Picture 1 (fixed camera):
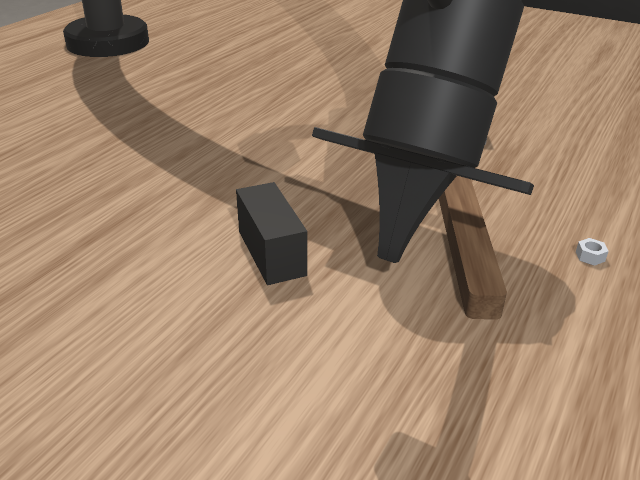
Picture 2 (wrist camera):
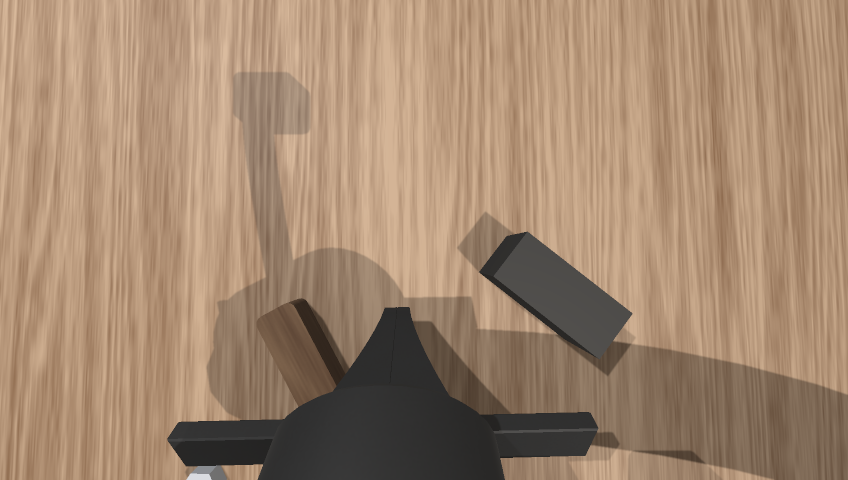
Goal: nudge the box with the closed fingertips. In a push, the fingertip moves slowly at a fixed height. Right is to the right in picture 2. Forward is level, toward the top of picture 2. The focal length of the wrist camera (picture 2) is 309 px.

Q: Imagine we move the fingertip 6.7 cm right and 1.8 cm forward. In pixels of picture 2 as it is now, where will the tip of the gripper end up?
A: (531, 273)

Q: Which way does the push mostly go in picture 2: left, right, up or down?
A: right

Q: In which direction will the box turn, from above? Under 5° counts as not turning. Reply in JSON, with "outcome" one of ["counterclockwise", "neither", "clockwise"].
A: {"outcome": "clockwise"}

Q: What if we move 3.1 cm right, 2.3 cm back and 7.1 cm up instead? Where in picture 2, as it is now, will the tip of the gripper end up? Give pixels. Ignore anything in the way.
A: (498, 444)

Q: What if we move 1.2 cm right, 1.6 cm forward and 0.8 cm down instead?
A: (421, 276)

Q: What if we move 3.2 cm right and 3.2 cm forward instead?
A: (460, 246)

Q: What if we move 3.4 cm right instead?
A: (465, 310)
